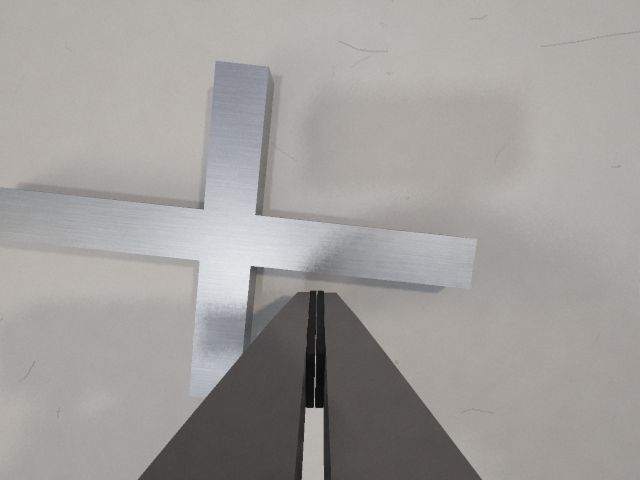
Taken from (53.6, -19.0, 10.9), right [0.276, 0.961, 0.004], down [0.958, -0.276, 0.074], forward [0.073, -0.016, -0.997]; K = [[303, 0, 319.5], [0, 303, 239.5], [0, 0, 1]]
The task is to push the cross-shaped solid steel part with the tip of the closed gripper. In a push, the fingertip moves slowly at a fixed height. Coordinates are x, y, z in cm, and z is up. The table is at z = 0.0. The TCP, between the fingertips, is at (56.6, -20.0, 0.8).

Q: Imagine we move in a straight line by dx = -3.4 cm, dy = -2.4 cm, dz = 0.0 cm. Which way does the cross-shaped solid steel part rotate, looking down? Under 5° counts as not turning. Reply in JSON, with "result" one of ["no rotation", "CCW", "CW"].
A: {"result": "no rotation"}
